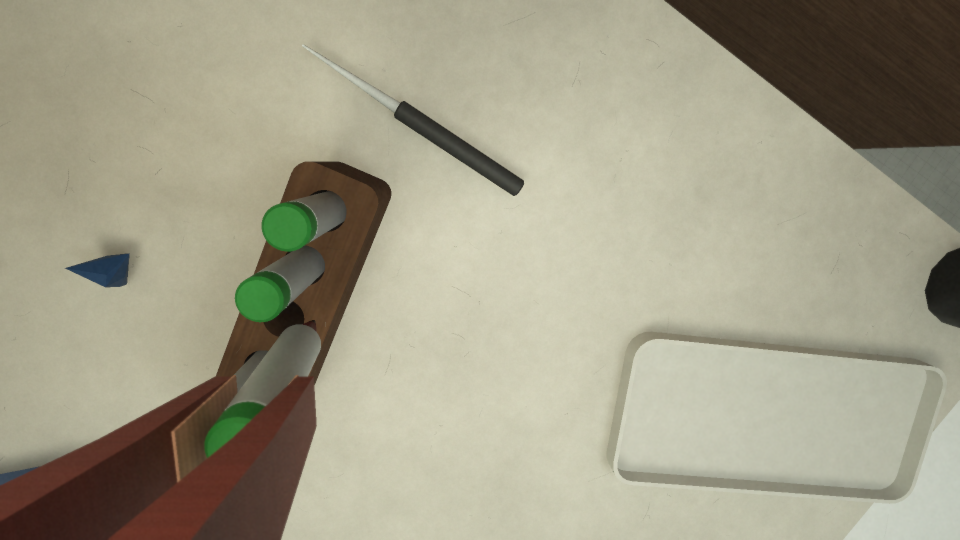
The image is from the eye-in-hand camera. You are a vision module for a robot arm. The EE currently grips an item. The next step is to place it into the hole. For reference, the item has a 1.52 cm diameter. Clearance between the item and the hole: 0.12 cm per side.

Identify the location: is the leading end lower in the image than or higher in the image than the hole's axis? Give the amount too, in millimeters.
Higher, 0.2 mm
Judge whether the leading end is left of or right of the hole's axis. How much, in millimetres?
Right, 14.1 mm
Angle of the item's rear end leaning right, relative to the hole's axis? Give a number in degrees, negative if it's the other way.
3
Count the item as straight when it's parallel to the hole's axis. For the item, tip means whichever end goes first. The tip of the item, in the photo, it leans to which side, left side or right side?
left
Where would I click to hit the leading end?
(313, 321)
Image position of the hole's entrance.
(283, 318)
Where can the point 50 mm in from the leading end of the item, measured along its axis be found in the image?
(286, 366)
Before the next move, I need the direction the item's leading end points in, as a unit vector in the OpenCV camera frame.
[-0.13, -0.20, 0.97]
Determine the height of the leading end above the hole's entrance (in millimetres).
6.1 mm
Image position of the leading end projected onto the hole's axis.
(279, 322)
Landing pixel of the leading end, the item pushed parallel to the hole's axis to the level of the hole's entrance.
(316, 317)
